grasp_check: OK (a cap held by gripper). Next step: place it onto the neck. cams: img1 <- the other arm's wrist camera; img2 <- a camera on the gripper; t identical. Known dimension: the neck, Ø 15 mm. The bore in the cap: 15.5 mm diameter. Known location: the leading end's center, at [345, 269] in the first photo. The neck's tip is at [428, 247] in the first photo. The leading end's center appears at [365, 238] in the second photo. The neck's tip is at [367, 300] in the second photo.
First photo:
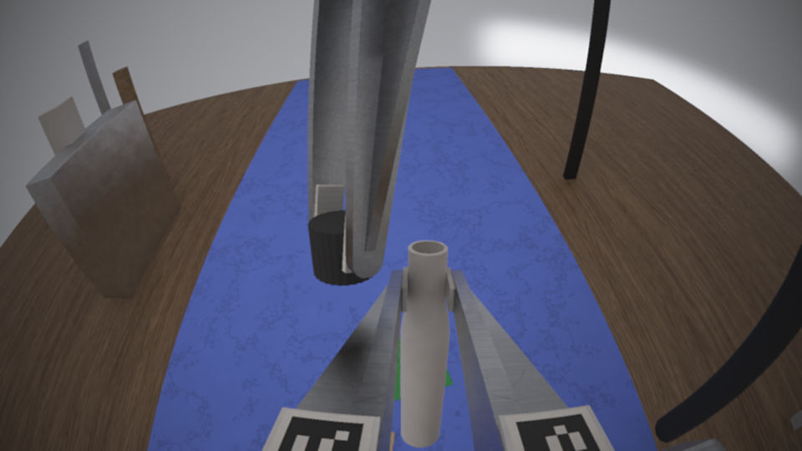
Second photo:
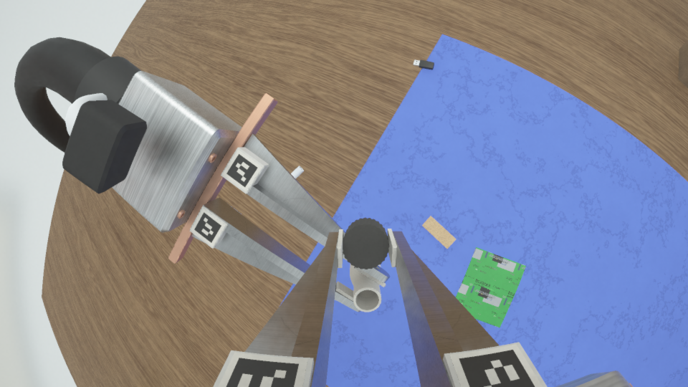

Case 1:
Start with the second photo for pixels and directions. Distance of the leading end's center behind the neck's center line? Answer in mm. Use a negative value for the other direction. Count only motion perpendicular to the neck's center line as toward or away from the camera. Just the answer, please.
-35
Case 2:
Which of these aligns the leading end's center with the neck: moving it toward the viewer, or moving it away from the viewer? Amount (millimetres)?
Away, 35 mm
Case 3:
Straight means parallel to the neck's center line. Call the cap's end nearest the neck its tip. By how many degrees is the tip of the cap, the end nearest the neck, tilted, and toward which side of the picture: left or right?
1.9° to the right
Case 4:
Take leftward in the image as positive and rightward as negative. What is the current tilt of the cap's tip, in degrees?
-1.9°
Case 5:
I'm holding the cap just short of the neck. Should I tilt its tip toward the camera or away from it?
Toward the camera.
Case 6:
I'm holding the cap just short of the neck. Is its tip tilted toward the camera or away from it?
Away from the camera.
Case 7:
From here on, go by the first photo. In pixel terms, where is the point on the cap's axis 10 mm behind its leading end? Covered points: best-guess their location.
[343, 241]
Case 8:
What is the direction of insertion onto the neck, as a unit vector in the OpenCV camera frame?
[0.00, 0.95, 0.32]
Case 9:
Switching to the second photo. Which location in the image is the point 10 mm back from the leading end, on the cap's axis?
[365, 243]
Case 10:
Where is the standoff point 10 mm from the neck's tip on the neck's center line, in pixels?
[367, 309]
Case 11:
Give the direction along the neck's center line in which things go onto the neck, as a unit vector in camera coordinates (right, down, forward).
[0.05, -0.12, 0.99]
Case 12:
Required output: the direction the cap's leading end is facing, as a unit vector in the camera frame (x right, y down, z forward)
[0.08, -0.09, 0.99]
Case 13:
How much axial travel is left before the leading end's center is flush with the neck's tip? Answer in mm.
1 mm
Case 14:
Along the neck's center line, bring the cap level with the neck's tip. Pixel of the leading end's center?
[365, 237]
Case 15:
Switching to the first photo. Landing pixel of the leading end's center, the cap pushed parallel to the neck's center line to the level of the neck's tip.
[345, 271]
